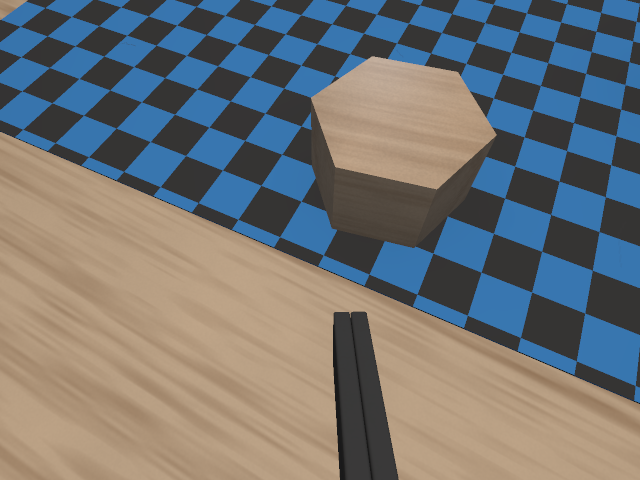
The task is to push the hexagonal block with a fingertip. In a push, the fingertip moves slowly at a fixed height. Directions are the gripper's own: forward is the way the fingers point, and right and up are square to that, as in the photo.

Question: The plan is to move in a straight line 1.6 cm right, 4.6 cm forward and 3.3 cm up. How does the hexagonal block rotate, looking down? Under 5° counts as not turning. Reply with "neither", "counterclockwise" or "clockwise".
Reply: neither

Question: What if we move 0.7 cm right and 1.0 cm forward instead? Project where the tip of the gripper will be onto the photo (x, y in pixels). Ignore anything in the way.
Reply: (369, 315)

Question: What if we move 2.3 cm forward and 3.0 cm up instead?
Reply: (346, 215)
